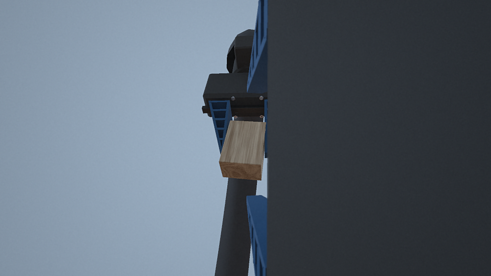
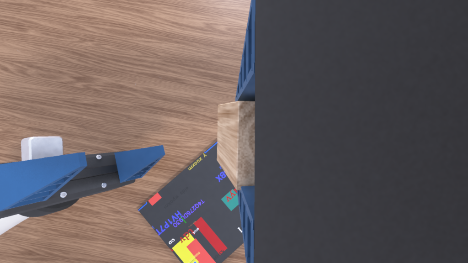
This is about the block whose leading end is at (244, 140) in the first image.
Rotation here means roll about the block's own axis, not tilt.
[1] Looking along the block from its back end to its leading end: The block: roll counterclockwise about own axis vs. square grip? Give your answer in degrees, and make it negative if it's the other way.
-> +5
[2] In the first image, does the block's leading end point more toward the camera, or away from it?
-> Toward
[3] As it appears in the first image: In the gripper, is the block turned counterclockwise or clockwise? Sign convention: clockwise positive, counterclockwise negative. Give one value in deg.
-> +5
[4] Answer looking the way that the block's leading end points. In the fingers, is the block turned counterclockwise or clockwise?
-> Counterclockwise
